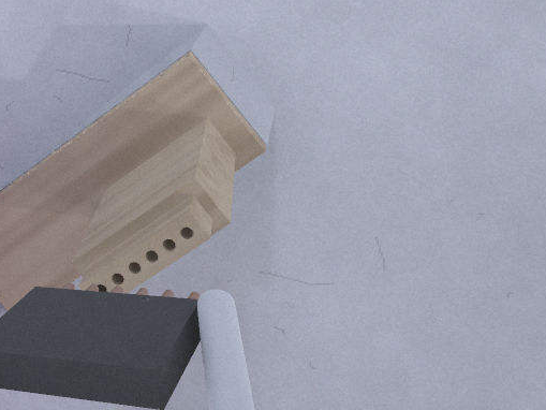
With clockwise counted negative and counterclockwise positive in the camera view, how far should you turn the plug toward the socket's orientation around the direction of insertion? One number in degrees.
+33°
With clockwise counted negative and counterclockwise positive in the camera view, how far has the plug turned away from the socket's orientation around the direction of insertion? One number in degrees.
-33°
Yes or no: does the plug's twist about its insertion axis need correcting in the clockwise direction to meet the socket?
No
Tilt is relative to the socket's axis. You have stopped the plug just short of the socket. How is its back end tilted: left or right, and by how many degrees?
Left, 10°
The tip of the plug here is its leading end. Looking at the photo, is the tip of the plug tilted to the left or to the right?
To the right.
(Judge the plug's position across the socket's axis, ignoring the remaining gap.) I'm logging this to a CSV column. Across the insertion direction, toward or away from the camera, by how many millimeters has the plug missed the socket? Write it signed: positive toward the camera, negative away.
5
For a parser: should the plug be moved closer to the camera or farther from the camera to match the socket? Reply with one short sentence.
It should be moved farther from the camera.
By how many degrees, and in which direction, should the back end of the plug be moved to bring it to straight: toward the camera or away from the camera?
3°, away from the camera
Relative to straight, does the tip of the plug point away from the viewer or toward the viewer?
away
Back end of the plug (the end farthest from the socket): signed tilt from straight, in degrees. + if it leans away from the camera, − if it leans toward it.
-3°
